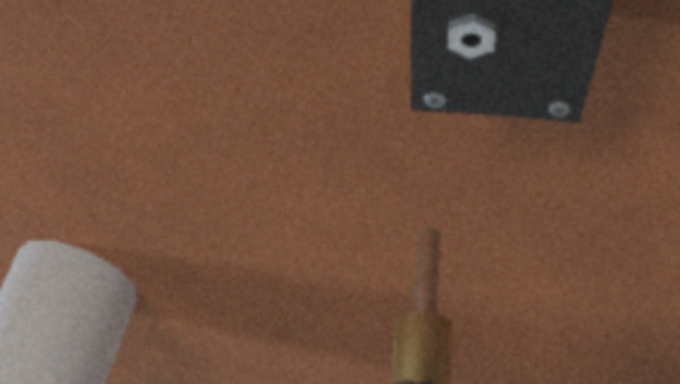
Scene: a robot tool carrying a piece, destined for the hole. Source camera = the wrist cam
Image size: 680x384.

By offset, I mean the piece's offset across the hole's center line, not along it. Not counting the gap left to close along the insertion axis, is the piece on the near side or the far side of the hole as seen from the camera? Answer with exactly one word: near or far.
far
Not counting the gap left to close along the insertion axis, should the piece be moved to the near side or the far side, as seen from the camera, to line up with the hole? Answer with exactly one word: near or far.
near
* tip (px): (429, 231)
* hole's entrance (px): (471, 40)
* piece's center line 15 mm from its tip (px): (425, 307)
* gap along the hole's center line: 42.4 mm
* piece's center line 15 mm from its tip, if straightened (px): (425, 306)
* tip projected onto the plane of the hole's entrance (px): (439, 60)
